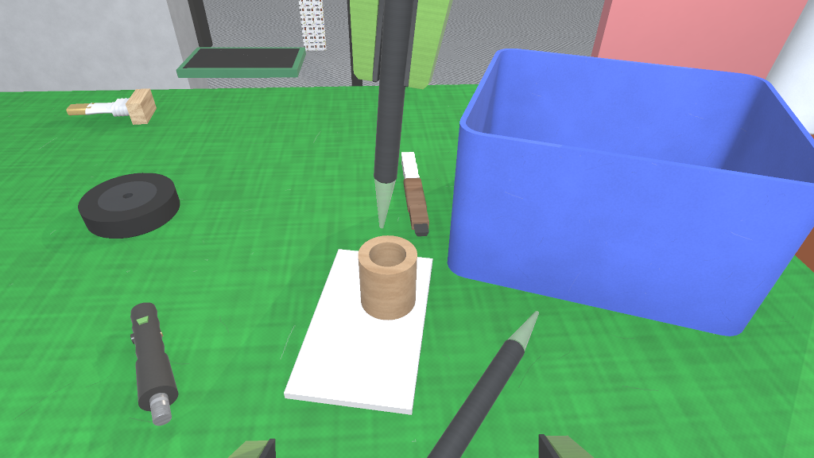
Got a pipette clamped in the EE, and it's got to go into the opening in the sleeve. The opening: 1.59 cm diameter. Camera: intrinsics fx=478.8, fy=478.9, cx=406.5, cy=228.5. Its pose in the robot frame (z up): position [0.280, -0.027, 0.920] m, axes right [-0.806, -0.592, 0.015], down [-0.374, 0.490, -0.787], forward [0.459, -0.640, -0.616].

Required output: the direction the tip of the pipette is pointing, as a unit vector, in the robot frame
[0.04, 0.08, -1.00]
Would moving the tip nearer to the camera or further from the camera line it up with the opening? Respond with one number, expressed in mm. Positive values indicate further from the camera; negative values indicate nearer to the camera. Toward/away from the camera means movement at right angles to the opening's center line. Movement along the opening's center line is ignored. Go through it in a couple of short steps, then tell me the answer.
Tip at (381, 227), opening at (387, 254)
Gap along the axis ≈ 10.3 mm
Pushed straight in, it lands at (381, 245)
Its miss has a component of 8.3 px further from the camera
Scale that way ≈ 1.51 px/mm
Offset = 8.3 / 1.51 = 5.5 mm
=> -5.5
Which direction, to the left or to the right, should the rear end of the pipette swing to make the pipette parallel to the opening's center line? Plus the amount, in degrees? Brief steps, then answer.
Tip at (381, 227)
50 mm back along its center line: (390, 114)
If it were straight, that would be at (378, 116)
The difference has a component of 11.2 px to the right
At about 2.79 px/mm, that's 11.2 / 2.79 = 4.0 mm
Its rear end leans asin(4.0 / 50) = 5° that way, so its tip points to the left
=> left, 5°
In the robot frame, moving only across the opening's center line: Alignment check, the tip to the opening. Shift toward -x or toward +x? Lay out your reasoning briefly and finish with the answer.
Move to the right ≈ 2.4 mm, along [-0.78, -0.63, 0.00]
Move further from the camera ≈ -5.5 mm, along [0.63, -0.78, 0.00]
x: 2.4 × -0.78 + -5.5 × 0.63 = -5.3 mm
=> -x
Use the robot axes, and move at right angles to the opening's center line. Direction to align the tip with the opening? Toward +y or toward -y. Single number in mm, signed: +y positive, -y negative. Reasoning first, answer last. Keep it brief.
Move to the right ≈ 2.4 mm, along [-0.78, -0.63, 0.00]
Move further from the camera ≈ -5.5 mm, along [0.63, -0.78, 0.00]
y: 2.4 × -0.63 + -5.5 × -0.78 = 2.8 mm
=> 2.8
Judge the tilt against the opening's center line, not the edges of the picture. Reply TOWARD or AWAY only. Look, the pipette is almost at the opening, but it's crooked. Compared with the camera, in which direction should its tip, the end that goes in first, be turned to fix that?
AWAY
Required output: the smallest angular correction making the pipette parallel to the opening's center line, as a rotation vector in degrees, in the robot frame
[-5, 2, 0]
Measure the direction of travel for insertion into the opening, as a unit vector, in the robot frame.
[0.00, 0.00, -1.00]
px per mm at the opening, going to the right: 2.3
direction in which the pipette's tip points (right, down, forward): [-0.09, 0.81, 0.58]
